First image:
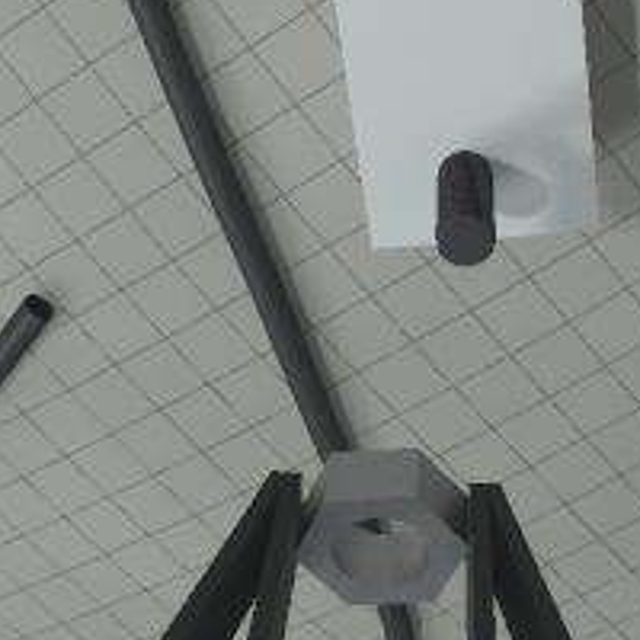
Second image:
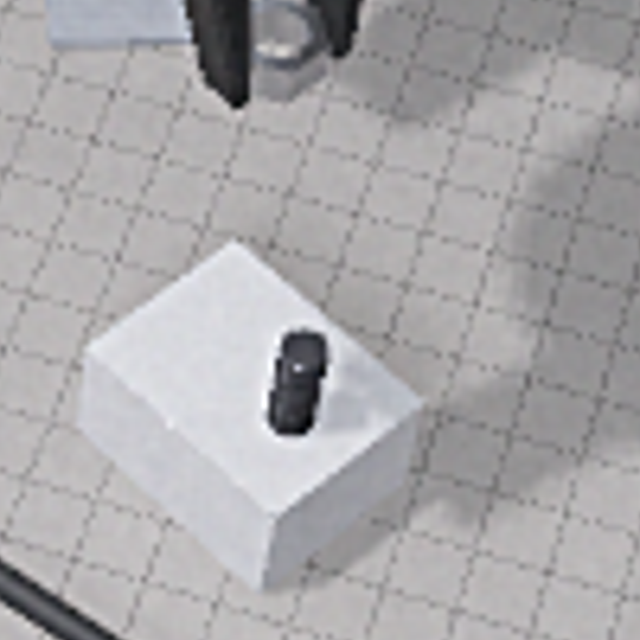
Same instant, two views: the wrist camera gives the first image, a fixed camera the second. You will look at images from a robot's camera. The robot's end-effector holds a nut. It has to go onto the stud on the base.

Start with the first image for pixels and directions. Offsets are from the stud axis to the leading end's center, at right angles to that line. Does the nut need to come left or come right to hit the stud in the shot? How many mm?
Right, 8 mm

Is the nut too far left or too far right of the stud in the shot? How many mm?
Left, 8 mm

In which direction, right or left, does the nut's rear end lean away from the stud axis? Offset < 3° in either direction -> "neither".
neither

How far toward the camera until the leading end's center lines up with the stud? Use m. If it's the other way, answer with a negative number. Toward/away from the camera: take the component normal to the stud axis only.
-0.009

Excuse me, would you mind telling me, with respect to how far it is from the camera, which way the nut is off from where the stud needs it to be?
Too near the camera
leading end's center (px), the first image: (384, 501)
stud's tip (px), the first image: (465, 243)
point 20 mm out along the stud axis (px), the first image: (466, 329)
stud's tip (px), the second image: (305, 347)
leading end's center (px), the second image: (272, 66)
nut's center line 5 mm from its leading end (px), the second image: (276, 41)
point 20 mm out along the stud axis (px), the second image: (321, 268)
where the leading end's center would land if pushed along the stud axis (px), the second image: (228, 327)
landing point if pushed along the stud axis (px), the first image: (408, 179)
